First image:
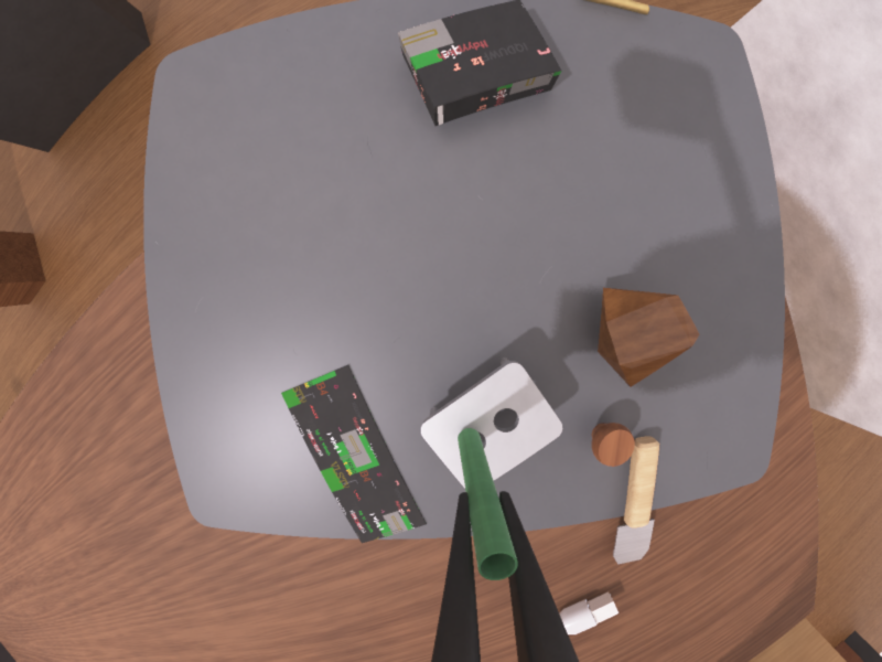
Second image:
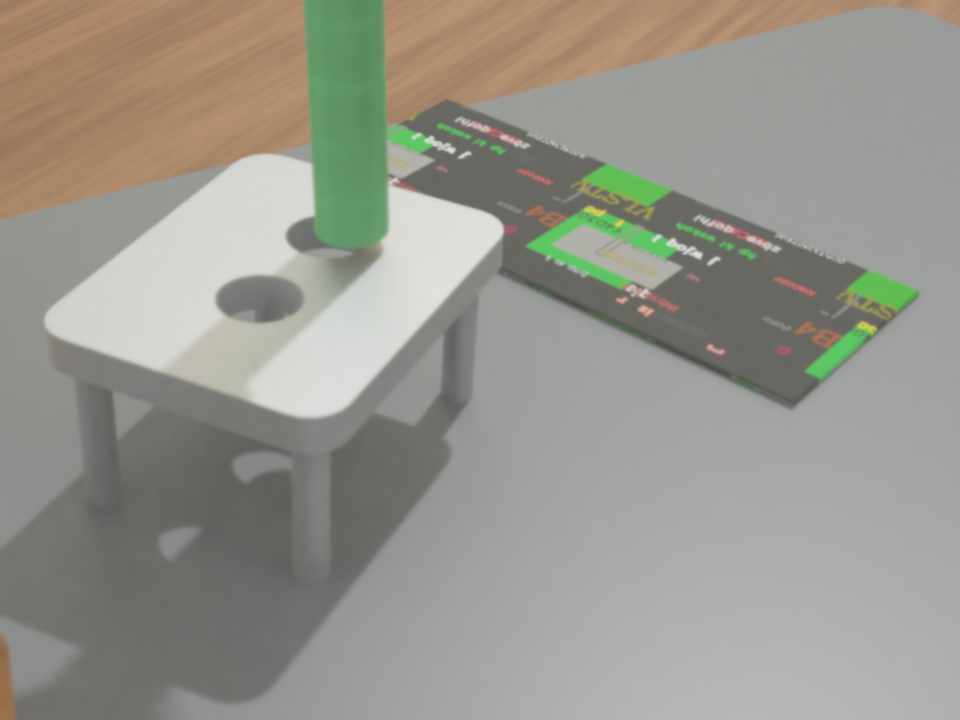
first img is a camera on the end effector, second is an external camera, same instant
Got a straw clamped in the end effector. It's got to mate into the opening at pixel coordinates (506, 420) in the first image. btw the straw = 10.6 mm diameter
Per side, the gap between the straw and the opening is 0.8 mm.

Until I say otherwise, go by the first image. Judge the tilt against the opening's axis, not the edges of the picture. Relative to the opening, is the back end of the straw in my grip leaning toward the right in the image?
Yes
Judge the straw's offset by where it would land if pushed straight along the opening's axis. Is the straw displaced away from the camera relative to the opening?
Yes
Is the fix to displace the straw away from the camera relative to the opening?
No
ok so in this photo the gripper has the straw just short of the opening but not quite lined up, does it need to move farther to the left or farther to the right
farther to the right
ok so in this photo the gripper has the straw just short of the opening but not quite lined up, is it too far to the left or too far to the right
too far to the left
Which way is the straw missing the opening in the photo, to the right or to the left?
It's missing it to the left.
